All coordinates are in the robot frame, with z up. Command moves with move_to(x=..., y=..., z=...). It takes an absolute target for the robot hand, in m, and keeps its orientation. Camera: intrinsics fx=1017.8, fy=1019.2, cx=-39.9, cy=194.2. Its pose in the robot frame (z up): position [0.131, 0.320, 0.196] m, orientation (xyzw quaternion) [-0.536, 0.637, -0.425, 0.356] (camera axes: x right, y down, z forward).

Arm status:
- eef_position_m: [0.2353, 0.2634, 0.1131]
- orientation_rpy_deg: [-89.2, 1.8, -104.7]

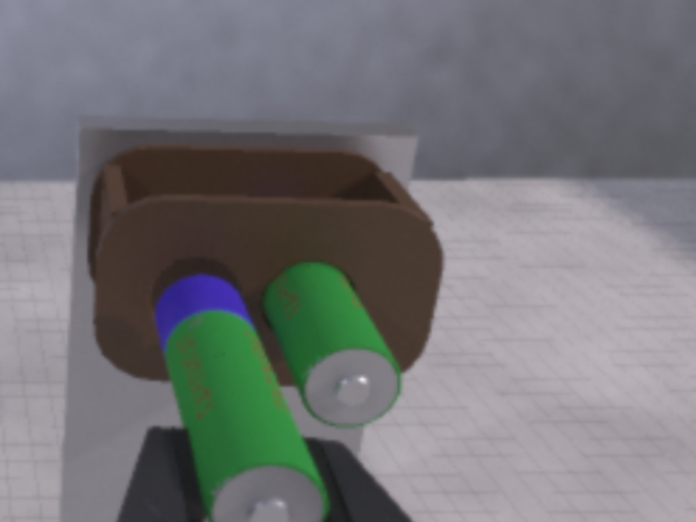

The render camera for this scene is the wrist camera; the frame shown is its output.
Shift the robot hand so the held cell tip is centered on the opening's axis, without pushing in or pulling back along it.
move_to(x=0.2353, y=0.2634, z=0.1134)
